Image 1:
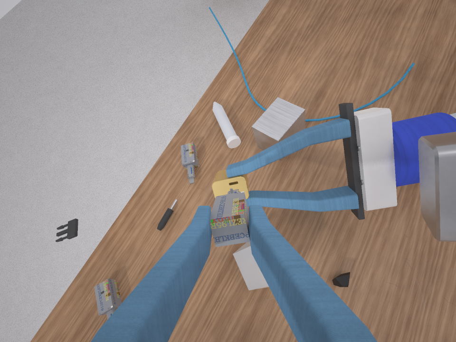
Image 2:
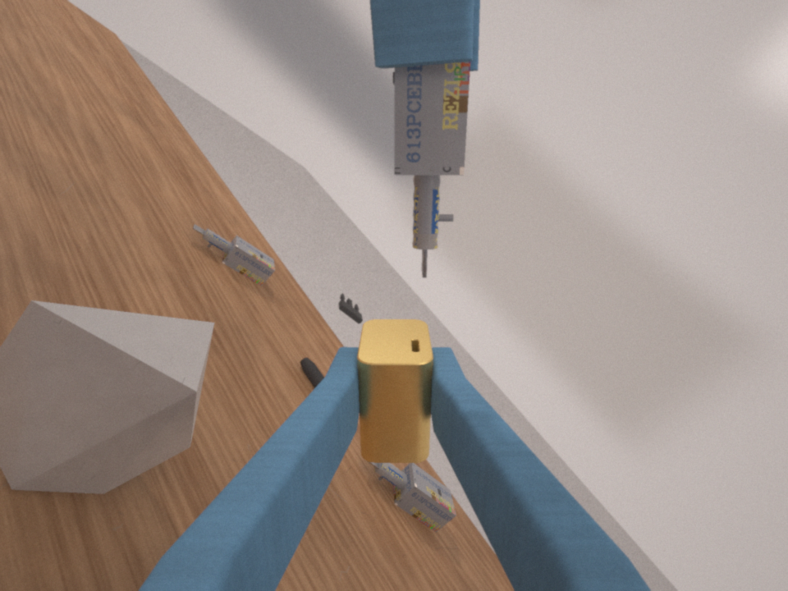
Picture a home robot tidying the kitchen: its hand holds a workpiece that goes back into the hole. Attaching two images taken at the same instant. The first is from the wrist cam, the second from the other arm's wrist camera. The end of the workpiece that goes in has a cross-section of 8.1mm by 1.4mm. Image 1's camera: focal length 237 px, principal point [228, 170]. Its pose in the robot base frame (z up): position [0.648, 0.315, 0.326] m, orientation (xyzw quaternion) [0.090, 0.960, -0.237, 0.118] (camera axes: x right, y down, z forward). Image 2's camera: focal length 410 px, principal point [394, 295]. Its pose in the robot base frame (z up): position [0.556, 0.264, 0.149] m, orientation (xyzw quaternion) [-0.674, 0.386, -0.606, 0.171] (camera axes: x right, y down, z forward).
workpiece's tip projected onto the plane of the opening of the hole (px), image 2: [422, 348]
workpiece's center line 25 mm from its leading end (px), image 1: [233, 201]
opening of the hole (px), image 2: [415, 345]
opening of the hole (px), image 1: [233, 183]
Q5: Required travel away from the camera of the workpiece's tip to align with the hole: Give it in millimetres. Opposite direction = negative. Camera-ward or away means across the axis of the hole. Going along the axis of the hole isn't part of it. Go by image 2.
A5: 2.4
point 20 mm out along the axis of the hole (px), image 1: [232, 190]
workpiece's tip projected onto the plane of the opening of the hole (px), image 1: [235, 180]
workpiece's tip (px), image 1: [234, 190]
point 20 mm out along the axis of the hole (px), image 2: [416, 293]
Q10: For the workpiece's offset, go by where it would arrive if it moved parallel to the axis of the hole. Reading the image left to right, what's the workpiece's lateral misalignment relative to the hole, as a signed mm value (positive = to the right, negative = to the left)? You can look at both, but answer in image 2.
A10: +2.4 mm
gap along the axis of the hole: 27.7 mm
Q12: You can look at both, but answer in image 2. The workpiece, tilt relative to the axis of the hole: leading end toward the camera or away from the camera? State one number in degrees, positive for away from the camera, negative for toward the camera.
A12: 0
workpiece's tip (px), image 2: [424, 274]
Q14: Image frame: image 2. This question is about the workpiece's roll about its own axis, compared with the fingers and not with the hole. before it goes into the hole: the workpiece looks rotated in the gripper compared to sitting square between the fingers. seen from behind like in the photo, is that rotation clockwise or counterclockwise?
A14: counterclockwise
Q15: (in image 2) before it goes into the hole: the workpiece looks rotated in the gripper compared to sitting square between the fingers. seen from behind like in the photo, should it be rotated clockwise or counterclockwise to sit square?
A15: clockwise
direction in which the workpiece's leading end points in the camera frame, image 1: [0.07, -0.27, 0.96]
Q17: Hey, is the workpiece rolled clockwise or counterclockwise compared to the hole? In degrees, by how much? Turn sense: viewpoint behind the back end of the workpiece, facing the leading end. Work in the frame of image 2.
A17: 1° clockwise
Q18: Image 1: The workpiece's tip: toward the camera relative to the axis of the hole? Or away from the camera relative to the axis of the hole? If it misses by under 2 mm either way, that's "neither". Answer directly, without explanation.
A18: toward
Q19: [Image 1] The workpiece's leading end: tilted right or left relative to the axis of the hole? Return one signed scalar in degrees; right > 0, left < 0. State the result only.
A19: 0
